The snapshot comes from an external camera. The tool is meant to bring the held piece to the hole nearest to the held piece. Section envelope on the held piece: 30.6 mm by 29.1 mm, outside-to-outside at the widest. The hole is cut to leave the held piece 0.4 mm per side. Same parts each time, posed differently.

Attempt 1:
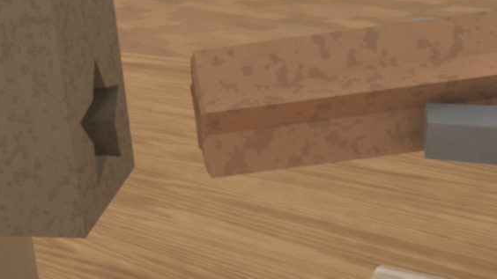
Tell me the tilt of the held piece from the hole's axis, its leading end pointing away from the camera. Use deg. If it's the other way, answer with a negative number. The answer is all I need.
-16

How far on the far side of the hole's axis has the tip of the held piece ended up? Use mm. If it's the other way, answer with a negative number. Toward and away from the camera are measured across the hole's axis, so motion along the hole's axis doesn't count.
-2.0
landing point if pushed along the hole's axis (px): (100, 117)
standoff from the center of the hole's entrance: 25.0 mm

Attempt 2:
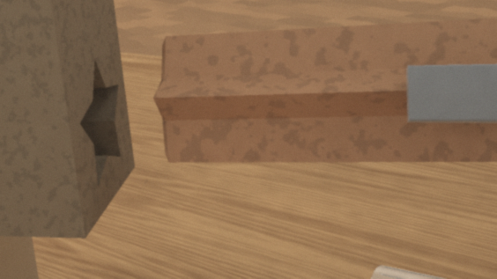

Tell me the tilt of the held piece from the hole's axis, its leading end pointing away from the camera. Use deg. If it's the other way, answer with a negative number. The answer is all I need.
0

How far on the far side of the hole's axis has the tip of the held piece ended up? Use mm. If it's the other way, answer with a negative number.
-1.5
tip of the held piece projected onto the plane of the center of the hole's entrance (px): (100, 101)
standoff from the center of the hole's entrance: 17.7 mm

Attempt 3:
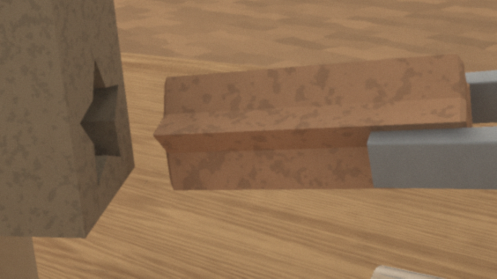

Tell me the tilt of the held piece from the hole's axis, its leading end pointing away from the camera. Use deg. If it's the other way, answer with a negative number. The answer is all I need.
+9

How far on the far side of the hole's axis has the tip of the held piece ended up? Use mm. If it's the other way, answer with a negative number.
+21.3
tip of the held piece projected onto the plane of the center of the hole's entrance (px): (128, 133)
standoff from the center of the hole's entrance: 13.2 mm

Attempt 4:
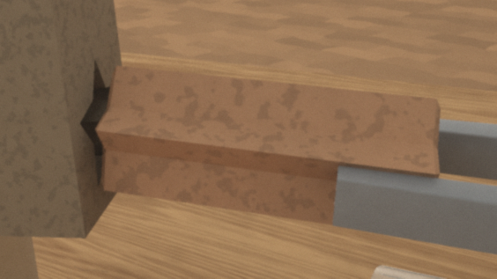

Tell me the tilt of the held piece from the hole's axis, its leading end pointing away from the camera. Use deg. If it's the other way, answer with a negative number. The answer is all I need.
-3

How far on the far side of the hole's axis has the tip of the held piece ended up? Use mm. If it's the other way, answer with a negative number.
-4.3
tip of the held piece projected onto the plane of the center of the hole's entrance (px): (97, 126)
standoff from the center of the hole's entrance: 3.8 mm

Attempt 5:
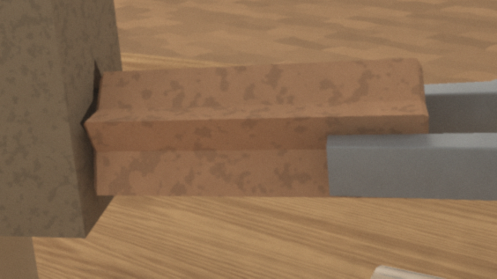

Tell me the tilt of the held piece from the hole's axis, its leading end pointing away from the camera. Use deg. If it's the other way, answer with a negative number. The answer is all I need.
0

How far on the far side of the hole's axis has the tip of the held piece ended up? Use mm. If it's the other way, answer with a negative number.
-5.3
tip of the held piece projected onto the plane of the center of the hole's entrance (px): (96, 136)
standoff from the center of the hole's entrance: 1.8 mm

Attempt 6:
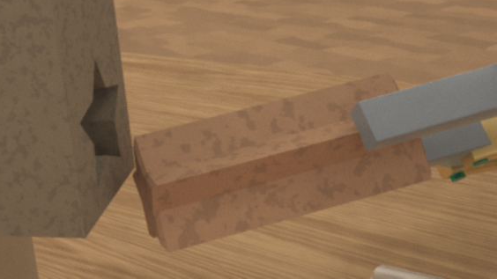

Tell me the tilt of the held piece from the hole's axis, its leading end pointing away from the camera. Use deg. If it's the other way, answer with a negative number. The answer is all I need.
-26

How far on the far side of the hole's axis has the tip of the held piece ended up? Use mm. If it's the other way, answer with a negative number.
+8.4
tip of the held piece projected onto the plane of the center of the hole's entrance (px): (114, 197)
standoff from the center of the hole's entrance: 8.5 mm

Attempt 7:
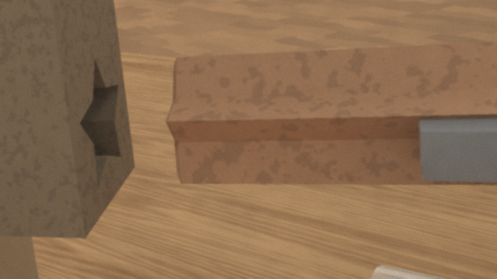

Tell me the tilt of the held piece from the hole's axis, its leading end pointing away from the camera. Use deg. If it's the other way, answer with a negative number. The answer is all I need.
0

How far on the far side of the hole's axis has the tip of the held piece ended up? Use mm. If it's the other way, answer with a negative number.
0.0
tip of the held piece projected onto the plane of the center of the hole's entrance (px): (103, 121)
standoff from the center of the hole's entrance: 20.1 mm

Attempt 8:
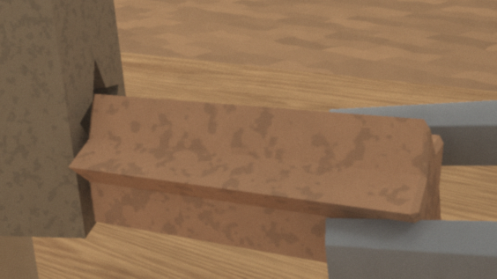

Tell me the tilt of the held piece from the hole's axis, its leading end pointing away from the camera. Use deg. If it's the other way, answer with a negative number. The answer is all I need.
+13

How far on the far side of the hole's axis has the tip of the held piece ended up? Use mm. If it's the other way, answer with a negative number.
-10.5
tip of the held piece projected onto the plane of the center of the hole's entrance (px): (89, 154)
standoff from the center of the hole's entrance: 3.4 mm
